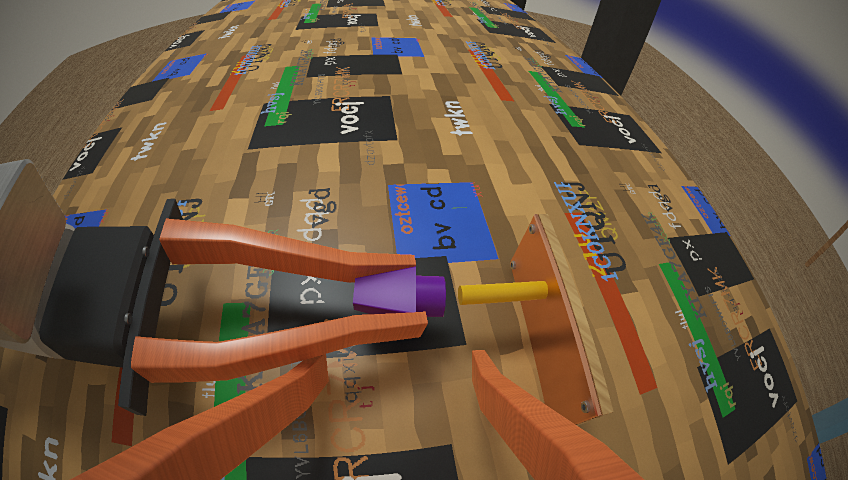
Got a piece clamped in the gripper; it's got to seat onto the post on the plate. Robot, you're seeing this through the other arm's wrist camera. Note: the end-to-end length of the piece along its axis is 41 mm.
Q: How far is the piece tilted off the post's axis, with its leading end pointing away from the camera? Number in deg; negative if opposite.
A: -4
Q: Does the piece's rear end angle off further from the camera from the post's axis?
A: yes
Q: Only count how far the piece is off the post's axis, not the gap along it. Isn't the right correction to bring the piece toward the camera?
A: Yes
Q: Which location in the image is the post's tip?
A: [460, 295]
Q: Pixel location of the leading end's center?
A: [443, 296]
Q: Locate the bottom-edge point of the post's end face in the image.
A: [460, 305]
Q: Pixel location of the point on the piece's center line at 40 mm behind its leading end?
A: [356, 294]
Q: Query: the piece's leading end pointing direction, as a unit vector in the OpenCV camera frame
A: [1.00, 0.04, 0.07]
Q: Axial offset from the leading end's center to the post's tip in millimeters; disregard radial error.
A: 7.4 mm
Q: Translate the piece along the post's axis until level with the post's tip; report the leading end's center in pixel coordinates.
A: [458, 296]
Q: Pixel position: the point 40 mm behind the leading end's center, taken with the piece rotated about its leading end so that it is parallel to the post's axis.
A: [355, 299]
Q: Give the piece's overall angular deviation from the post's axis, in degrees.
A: 5 degrees
